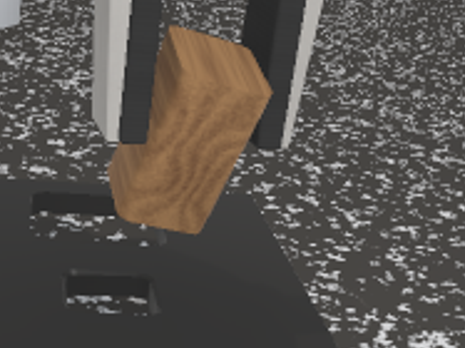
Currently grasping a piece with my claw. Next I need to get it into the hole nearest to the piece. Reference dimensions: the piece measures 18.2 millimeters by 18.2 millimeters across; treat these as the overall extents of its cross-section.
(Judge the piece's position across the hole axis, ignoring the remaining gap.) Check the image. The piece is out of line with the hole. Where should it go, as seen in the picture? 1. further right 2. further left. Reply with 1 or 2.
2
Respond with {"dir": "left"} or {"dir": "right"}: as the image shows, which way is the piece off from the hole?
{"dir": "right"}
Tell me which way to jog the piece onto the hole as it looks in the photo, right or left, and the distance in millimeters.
Left, 6.7 millimeters
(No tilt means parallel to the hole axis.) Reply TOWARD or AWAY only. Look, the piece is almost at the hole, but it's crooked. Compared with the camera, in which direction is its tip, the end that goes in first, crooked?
AWAY
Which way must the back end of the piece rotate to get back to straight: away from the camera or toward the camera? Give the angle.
Away from the camera, 13.1°
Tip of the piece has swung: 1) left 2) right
1
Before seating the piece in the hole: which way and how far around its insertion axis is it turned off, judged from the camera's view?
counterclockwise 6.9°
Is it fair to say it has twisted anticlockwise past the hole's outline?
Yes
